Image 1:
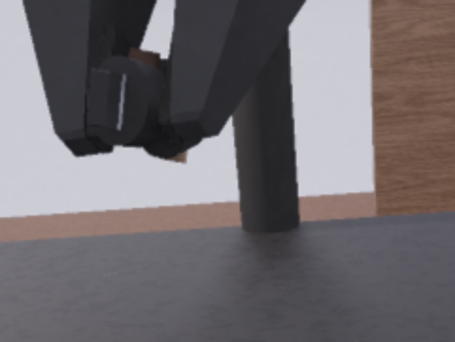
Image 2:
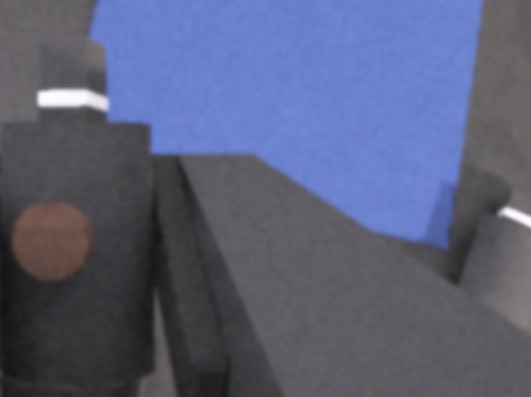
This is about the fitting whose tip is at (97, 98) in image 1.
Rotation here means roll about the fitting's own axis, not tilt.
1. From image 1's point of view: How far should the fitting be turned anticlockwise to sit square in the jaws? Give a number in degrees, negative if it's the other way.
+15
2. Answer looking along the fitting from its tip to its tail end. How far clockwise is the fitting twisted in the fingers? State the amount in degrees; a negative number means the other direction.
+15
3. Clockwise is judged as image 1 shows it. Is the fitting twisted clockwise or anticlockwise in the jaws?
Clockwise
